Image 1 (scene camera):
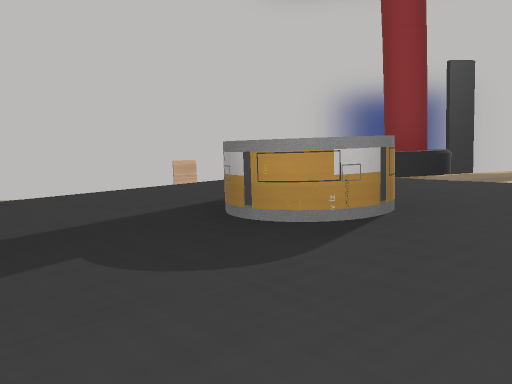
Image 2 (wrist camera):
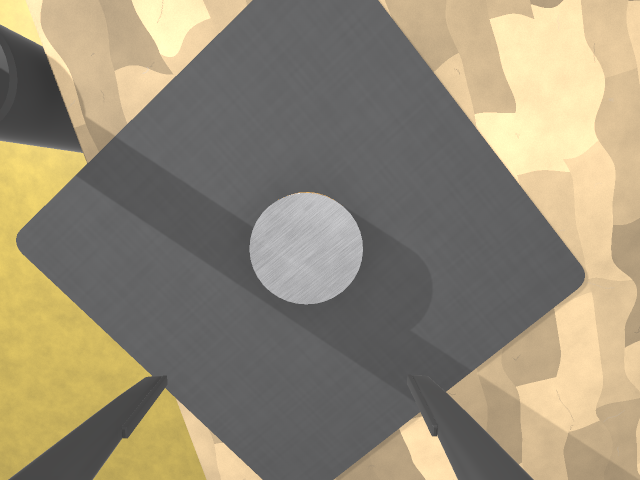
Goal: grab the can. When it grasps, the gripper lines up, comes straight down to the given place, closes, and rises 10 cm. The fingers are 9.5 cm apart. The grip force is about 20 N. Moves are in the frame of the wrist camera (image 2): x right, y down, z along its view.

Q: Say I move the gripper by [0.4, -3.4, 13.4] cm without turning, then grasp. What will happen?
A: It's held firmly, and lifts cleanly.
